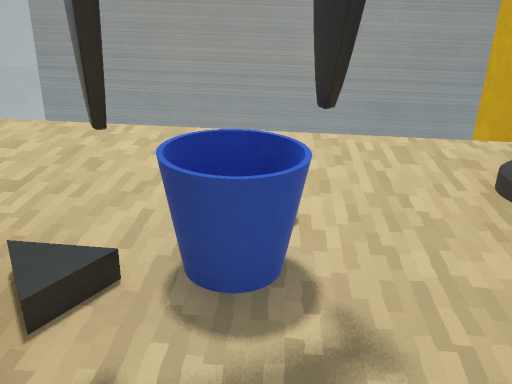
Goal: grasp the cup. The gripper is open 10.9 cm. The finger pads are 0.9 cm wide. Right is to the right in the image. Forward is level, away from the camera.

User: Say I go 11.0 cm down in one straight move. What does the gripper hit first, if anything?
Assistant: The cup
